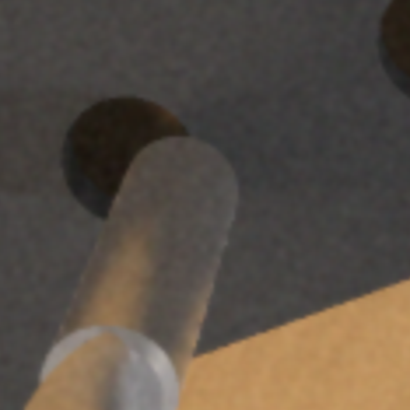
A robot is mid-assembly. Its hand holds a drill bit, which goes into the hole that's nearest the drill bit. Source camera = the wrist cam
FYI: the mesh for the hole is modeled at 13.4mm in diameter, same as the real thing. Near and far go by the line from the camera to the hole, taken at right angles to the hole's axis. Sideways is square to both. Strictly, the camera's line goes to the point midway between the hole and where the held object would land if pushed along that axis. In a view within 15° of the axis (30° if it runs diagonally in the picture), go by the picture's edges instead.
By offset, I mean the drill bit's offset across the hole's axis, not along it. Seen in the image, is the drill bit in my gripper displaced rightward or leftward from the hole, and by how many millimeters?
Rightward, 6 mm

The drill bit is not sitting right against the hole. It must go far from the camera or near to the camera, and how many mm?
Far from the camera, by 3 mm.

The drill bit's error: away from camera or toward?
Toward the camera.
